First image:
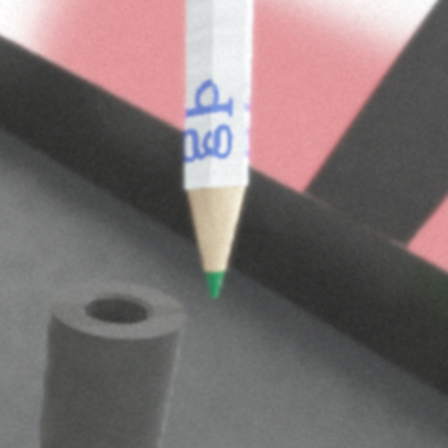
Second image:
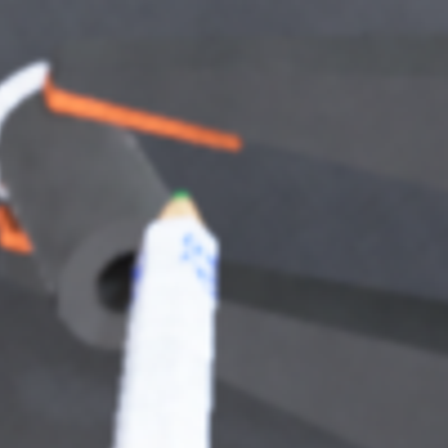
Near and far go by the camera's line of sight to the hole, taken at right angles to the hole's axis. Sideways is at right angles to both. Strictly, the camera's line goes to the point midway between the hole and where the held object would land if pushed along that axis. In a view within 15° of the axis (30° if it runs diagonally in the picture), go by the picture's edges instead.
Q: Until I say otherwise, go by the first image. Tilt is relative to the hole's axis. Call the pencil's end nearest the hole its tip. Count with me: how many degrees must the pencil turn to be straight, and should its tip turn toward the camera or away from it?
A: 16 degrees, away from the camera.
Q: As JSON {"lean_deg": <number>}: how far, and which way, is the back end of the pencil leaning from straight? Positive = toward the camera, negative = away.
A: {"lean_deg": -16}
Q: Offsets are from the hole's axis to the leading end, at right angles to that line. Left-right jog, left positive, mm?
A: 12.6 mm
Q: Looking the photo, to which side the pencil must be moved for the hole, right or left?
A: Left
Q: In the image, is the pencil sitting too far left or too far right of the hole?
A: Right
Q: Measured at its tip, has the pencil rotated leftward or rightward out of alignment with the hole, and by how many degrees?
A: Rightward, 9°
